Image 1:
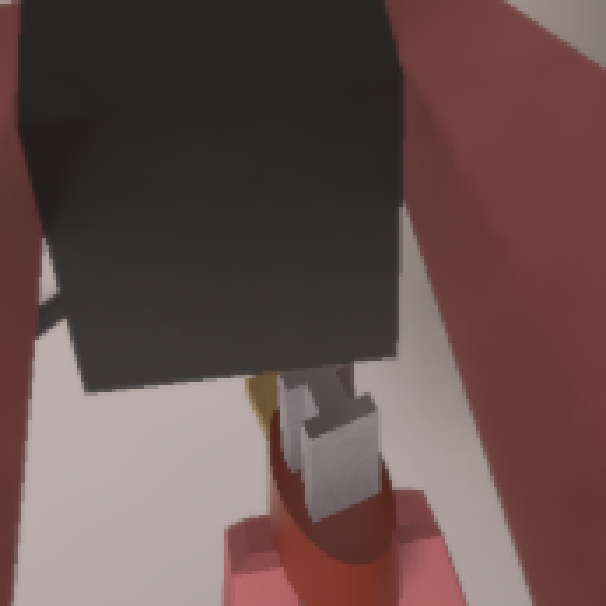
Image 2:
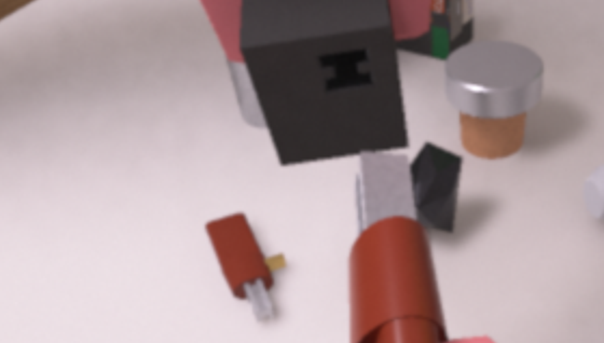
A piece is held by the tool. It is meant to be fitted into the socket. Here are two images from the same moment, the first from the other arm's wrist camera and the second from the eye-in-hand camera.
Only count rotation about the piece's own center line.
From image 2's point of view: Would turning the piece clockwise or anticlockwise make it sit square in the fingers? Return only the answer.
anticlockwise

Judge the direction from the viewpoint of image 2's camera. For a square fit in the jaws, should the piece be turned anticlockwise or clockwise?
anticlockwise

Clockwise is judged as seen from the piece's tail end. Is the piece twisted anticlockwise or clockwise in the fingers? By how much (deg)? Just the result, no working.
clockwise, 13 degrees

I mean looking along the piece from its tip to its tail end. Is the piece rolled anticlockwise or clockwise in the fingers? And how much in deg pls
anticlockwise, 13 degrees
